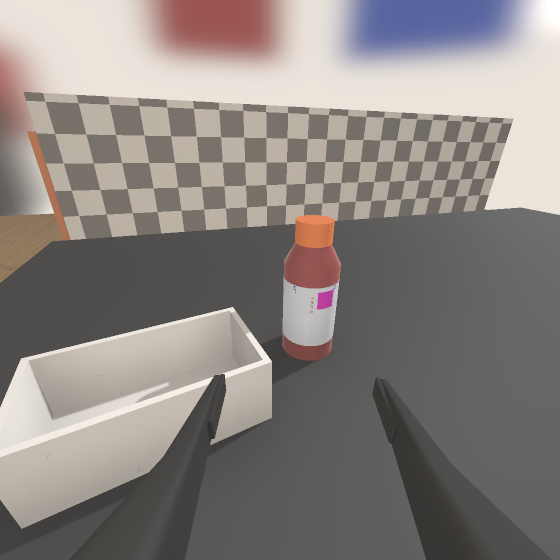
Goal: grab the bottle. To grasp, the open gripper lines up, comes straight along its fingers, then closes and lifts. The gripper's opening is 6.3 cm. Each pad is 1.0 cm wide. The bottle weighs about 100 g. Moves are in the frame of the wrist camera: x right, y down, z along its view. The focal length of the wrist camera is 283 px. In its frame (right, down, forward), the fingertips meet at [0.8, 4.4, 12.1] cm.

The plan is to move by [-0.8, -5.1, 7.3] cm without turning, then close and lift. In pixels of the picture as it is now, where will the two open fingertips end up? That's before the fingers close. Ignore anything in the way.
[233, 269] and [325, 271]

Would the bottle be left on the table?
Yes.

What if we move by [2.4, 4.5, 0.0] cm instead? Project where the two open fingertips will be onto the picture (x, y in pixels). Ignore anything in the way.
[281, 487] and [430, 492]

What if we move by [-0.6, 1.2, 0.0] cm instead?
[211, 409] and [359, 413]

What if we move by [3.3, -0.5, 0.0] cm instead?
[303, 371] and [451, 374]

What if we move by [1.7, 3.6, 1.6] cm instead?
[266, 443] and [397, 446]
